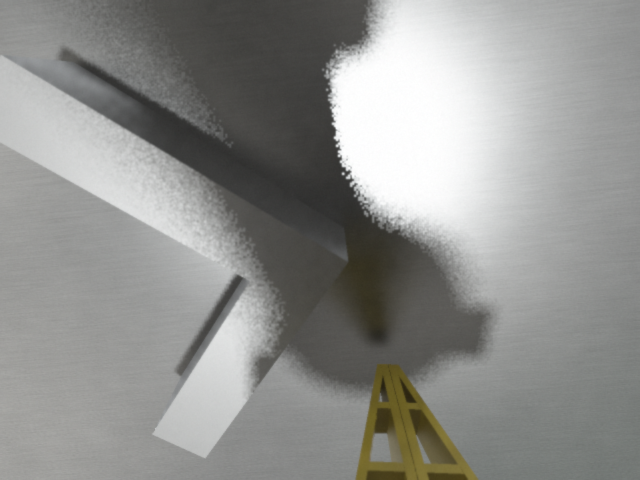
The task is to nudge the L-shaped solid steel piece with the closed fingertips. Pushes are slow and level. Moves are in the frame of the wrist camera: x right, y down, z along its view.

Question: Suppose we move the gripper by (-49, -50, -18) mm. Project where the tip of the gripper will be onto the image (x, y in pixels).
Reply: (255, 247)

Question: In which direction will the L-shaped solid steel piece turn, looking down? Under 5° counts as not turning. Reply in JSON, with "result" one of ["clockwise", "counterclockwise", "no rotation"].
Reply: {"result": "counterclockwise"}

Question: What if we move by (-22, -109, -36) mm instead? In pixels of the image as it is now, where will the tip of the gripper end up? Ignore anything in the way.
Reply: (334, 54)

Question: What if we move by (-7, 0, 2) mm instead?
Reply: (369, 370)
